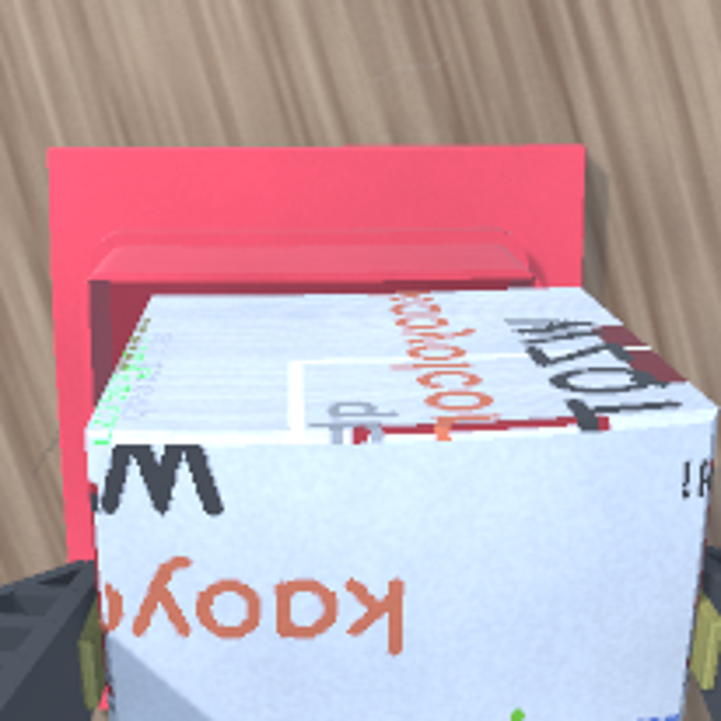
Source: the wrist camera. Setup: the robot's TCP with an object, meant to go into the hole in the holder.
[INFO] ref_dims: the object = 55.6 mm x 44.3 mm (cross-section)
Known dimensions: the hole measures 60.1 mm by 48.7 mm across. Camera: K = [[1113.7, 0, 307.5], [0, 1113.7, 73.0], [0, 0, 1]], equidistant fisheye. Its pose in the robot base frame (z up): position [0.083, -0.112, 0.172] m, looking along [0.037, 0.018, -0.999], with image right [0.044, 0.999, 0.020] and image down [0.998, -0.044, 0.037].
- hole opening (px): (313, 452)
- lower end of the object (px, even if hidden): (368, 450)
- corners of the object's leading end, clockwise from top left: (160, 300), (570, 292), (556, 577), (173, 589)
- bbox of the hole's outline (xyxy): [88, 277, 535, 601]
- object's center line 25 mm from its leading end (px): (383, 530)
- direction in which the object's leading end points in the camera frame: [-0.02, -0.04, 1.00]
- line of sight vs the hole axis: 21.6°
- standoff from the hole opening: 0.41 cm
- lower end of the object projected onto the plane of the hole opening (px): (365, 440)
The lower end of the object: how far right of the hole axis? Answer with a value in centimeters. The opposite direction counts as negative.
+0.74
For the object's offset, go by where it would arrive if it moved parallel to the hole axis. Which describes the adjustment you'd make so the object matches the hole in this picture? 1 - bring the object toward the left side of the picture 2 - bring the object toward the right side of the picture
1
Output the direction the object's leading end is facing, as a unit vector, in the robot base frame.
[0.00, 0.00, -1.00]
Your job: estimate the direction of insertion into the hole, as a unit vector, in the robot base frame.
[0.00, 0.00, -1.00]
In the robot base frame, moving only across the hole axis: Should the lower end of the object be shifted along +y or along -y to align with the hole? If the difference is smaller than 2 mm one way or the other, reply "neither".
-y
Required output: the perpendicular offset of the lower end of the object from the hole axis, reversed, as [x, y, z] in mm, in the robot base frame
[1.4, -7.3, 0.0]
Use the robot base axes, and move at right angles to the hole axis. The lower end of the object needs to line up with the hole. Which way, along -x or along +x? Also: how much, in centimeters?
0.14 cm +x
